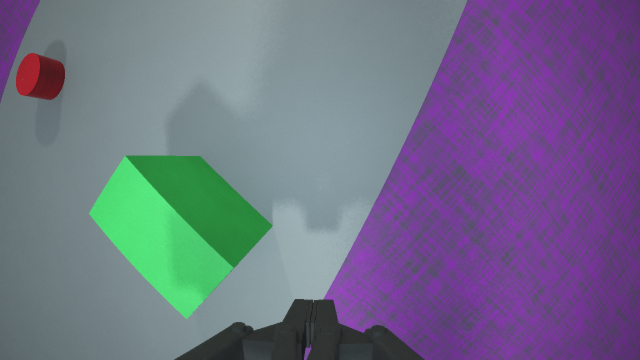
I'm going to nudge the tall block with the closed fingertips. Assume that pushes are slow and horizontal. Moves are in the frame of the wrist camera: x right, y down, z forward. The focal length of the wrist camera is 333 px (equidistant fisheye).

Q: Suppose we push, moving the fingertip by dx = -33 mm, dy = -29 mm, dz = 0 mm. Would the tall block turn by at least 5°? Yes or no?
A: Yes

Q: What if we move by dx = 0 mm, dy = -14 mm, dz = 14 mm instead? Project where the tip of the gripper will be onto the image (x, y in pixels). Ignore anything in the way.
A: [314, 269]

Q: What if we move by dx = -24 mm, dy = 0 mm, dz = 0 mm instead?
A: [254, 308]
